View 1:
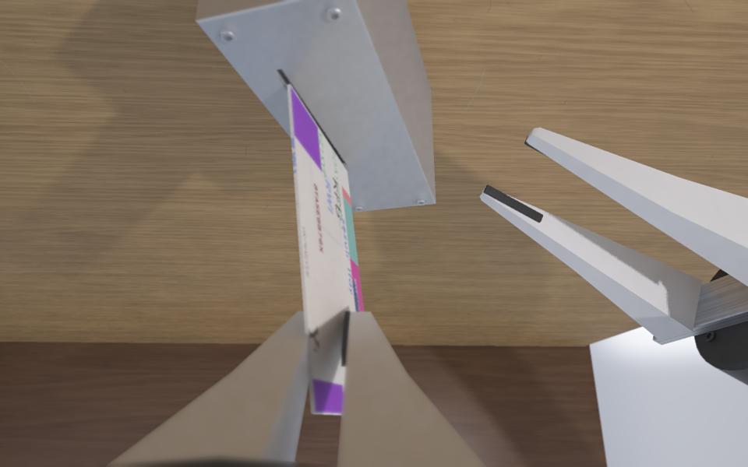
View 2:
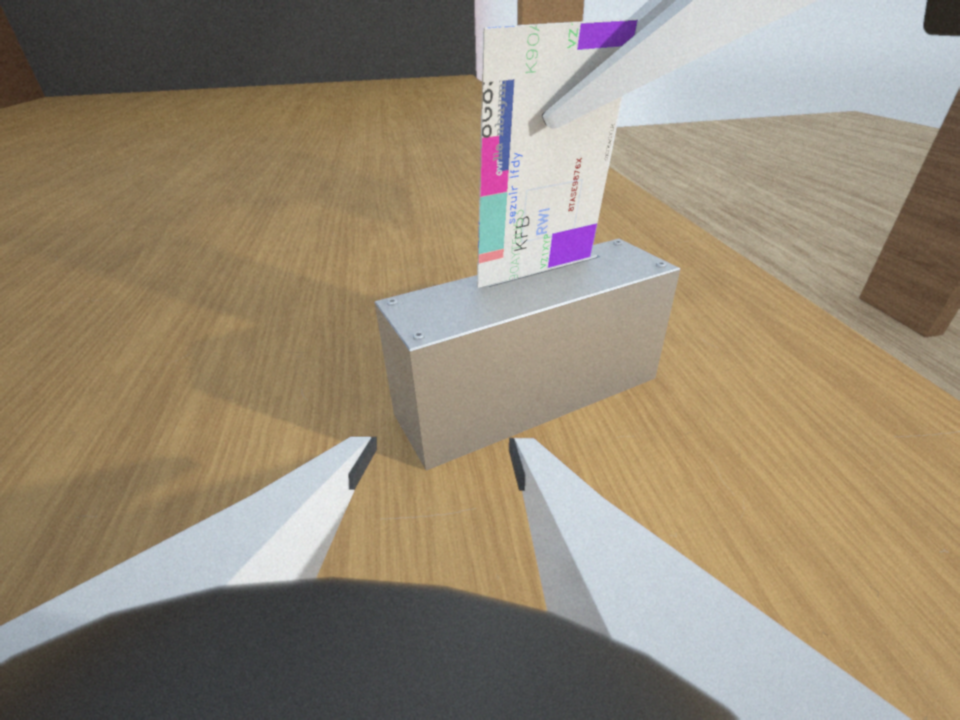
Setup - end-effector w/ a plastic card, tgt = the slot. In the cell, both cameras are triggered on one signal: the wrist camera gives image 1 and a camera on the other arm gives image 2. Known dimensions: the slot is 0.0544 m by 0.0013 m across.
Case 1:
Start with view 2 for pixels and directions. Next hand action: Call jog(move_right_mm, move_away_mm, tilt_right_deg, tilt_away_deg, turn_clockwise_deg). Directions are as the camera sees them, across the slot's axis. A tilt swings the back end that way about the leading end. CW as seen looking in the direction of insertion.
jog(4.0, 2.9, -4, 6, -1)
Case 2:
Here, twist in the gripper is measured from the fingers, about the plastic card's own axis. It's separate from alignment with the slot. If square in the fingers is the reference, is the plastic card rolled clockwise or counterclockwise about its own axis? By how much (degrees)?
Counterclockwise, 16 degrees
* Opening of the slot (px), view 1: (315,125)
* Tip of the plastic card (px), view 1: (321,134)
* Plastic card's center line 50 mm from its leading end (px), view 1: (336,282)
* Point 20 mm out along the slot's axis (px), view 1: (312,182)
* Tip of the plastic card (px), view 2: (536,272)
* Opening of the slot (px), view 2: (545,270)
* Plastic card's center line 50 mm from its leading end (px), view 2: (550,148)
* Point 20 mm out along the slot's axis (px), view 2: (548,223)
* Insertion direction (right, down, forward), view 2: [0.03, 0.81, 0.58]
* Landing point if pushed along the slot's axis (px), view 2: (536,272)
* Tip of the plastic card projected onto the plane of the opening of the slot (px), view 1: (321,133)
